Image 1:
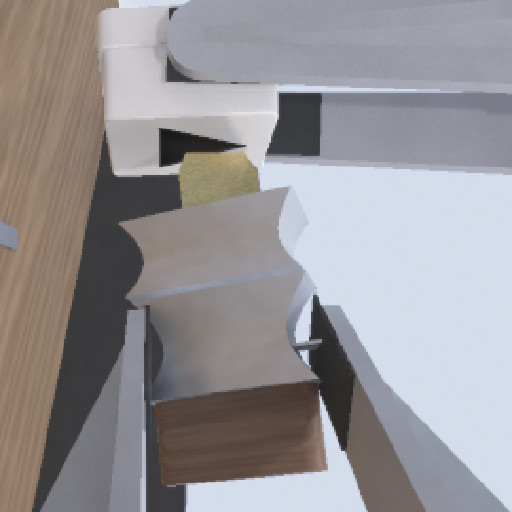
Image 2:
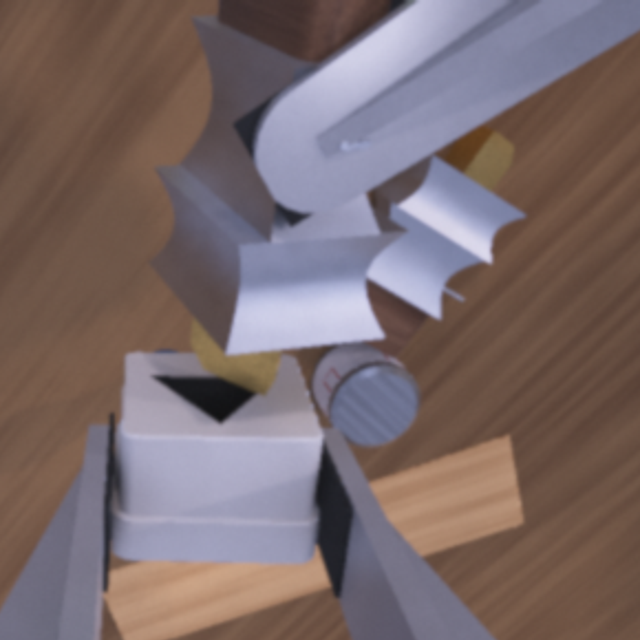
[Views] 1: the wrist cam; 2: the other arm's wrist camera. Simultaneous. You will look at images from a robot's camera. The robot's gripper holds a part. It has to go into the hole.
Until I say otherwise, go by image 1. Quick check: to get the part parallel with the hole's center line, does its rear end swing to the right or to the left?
Left

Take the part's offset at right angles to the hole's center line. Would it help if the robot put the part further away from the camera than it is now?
Yes

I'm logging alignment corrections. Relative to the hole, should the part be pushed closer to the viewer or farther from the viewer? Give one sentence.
It should be pushed farther from the viewer.

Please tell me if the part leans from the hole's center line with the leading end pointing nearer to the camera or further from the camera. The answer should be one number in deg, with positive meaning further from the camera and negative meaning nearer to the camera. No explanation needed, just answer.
1

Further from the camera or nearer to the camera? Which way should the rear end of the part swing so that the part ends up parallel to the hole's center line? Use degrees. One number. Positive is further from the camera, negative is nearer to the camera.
1

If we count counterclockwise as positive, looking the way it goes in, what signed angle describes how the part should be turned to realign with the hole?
-18°

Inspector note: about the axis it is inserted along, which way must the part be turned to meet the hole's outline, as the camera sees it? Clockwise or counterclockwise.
clockwise
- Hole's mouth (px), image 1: [188, 147]
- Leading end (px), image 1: [210, 160]
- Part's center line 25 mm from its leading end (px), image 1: [221, 268]
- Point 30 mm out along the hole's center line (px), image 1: [191, 275]
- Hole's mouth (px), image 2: [215, 391]
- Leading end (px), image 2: [247, 375]
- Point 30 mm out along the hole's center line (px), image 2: [228, 223]
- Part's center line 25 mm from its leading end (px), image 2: [266, 234]
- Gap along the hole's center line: 5.1 mm
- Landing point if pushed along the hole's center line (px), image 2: [244, 402]
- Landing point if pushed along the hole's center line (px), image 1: [209, 138]

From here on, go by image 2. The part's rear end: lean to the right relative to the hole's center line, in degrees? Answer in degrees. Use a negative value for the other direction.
2

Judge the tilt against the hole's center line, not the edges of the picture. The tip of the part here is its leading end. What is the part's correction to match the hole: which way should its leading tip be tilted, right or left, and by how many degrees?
Right, 2 degrees
